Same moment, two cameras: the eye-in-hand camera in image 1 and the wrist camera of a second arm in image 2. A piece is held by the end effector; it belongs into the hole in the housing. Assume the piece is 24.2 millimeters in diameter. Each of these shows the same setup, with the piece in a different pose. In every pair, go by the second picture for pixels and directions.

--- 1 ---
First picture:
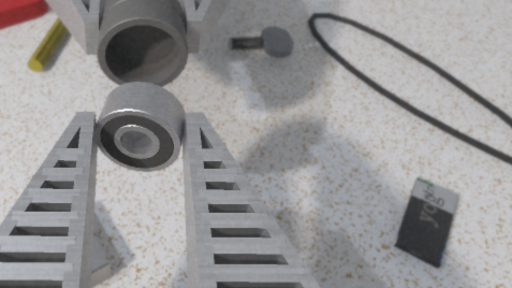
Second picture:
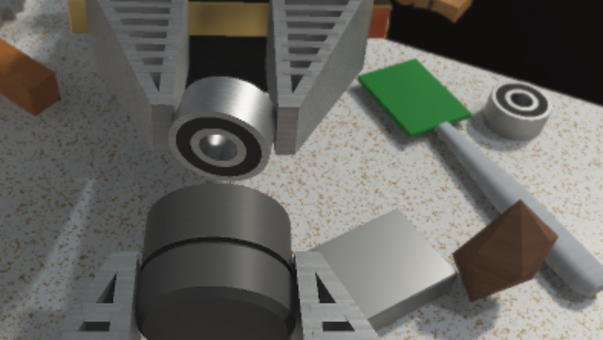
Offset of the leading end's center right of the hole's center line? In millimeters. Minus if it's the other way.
-0.6
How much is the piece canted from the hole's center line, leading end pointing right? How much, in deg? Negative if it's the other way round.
-11
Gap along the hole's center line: 23.8 mm

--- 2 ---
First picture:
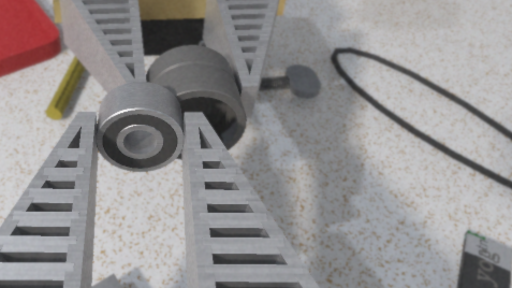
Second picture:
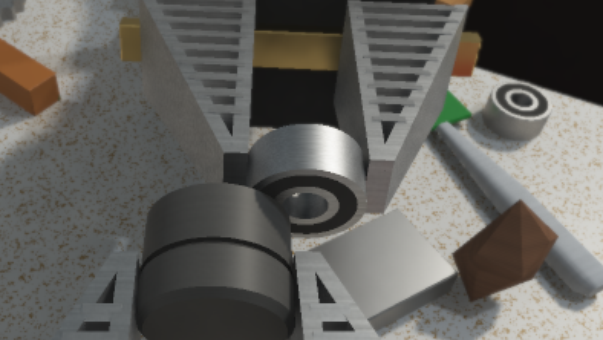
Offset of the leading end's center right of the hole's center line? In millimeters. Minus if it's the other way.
17.8
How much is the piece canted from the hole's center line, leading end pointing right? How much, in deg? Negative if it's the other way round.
-2
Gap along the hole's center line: 0.7 mm

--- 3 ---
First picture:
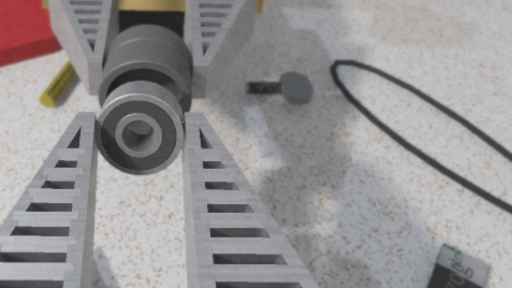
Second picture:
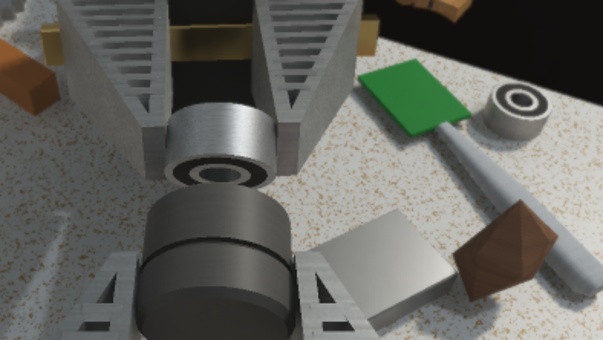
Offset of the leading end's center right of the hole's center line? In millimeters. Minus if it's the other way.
0.0
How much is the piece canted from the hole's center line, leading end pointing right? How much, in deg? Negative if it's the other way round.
0
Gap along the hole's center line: 11.8 mm
